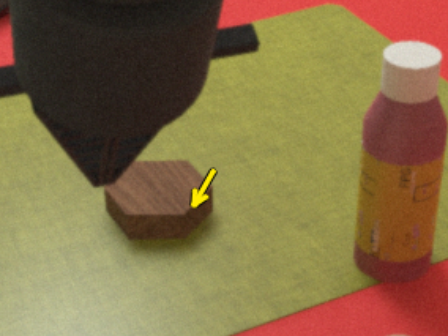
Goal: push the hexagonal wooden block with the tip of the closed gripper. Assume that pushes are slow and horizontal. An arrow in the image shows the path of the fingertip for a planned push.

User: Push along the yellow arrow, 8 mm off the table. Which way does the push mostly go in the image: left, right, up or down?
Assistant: down

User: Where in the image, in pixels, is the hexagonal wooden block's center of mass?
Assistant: [158, 198]

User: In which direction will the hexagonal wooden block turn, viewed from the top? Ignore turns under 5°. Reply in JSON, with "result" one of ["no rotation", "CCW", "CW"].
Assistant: {"result": "CW"}
